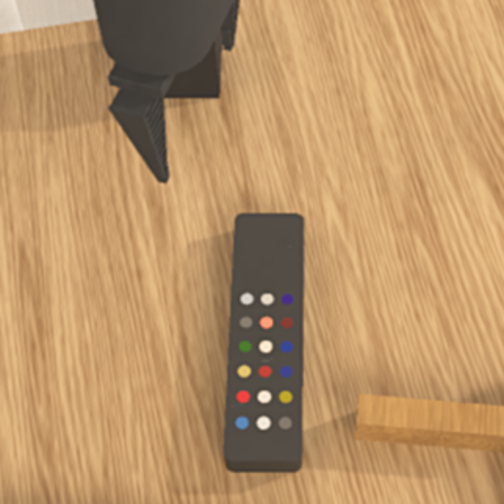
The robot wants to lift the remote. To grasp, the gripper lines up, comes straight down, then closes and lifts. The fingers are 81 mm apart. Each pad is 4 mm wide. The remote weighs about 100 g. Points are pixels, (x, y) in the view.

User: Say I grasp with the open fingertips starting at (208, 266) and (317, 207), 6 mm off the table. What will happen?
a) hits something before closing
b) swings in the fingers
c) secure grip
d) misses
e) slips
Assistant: e
